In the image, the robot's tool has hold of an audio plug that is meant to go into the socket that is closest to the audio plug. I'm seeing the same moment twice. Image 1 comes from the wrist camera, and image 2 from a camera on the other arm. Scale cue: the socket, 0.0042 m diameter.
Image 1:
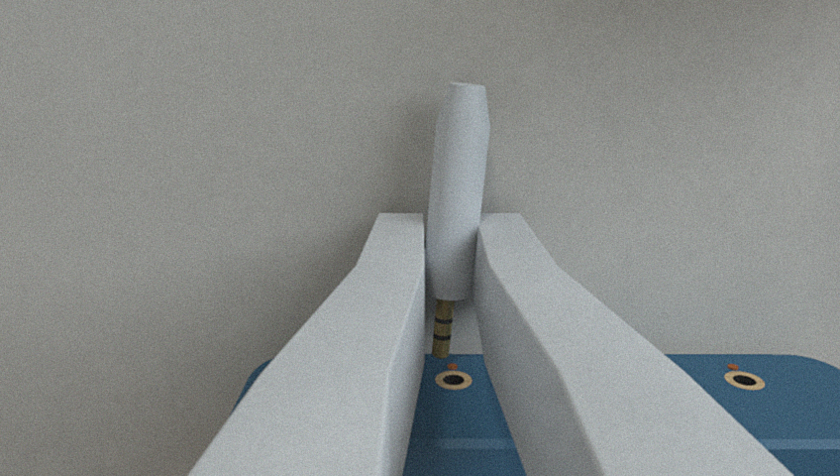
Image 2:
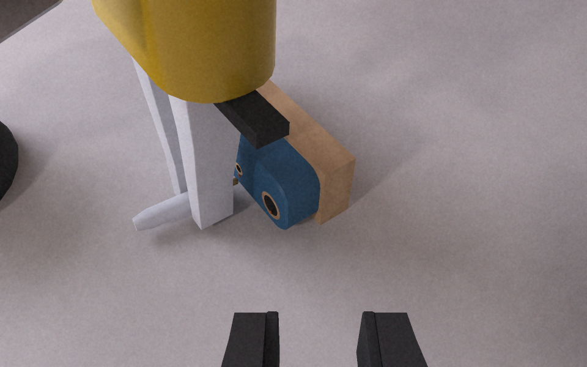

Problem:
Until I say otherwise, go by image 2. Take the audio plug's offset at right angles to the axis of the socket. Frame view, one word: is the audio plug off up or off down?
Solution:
down

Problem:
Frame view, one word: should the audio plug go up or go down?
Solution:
up

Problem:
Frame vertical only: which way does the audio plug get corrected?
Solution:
Toward the top

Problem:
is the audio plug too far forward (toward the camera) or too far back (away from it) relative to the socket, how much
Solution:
too far back, 2.0 mm

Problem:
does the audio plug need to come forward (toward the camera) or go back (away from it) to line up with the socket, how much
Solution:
forward, 2.0 mm

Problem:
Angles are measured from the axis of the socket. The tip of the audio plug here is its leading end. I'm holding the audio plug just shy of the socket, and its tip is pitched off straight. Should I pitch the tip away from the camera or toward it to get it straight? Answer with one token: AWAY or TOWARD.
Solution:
AWAY

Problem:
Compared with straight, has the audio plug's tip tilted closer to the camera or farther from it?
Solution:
Closer to the camera.

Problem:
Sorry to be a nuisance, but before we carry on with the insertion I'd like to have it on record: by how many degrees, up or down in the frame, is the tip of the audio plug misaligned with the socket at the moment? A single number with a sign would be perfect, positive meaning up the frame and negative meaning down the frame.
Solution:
-3.3°
